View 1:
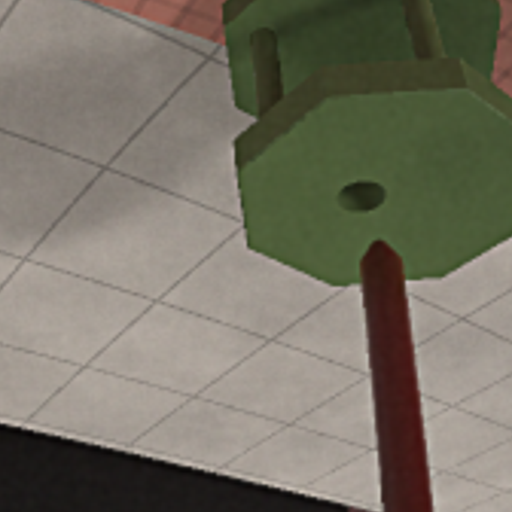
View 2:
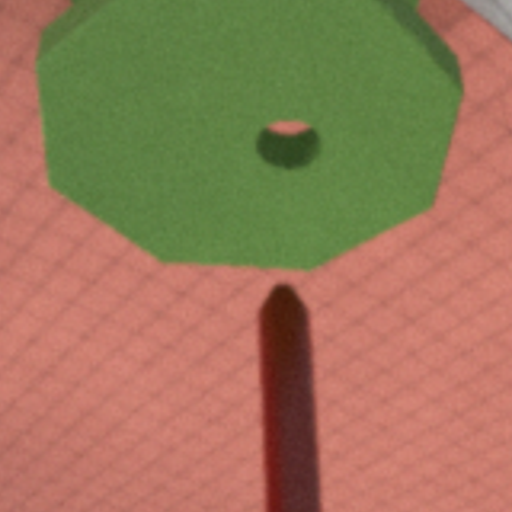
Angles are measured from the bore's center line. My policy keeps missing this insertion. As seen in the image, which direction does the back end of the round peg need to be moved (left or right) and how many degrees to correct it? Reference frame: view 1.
Right, 2 degrees

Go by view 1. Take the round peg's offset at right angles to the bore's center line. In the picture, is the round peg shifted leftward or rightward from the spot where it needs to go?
It's shifted rightward.

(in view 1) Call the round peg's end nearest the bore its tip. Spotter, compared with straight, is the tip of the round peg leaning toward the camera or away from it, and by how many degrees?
Away from the camera, 7°

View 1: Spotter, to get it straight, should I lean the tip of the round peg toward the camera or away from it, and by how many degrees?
Toward the camera, 7°

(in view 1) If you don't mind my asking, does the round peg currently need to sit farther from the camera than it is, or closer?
farther

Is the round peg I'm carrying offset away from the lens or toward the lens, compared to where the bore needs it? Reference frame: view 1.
It's offset toward the lens.
